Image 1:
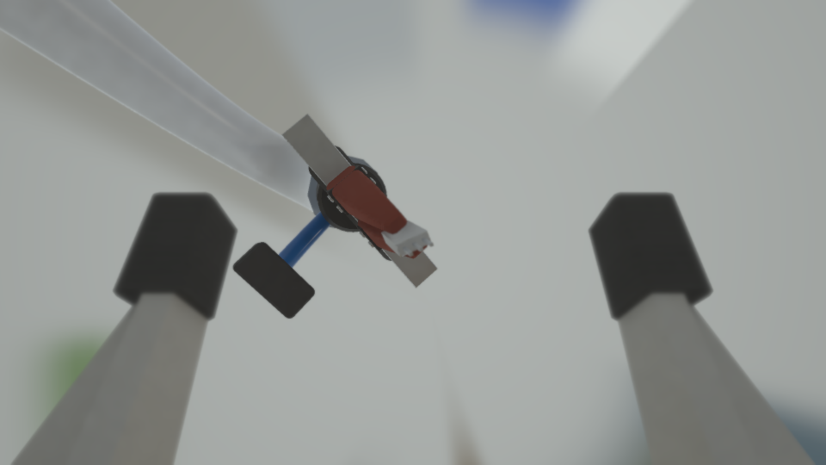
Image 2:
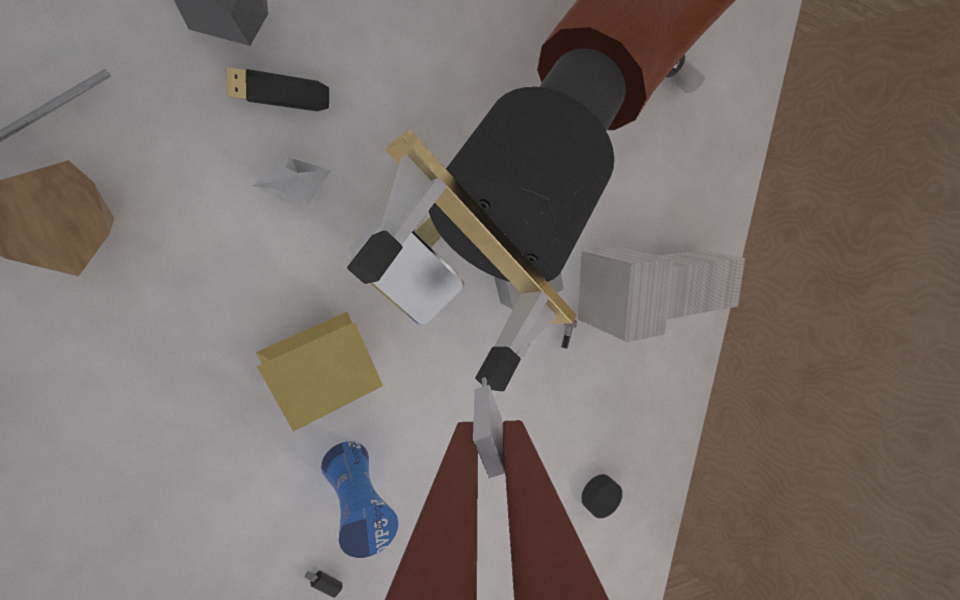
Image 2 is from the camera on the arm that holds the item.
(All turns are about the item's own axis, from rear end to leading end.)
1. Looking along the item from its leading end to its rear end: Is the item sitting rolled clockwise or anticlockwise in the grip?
clockwise

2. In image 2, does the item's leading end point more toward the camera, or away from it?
away

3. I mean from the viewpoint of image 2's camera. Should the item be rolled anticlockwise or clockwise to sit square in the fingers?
clockwise
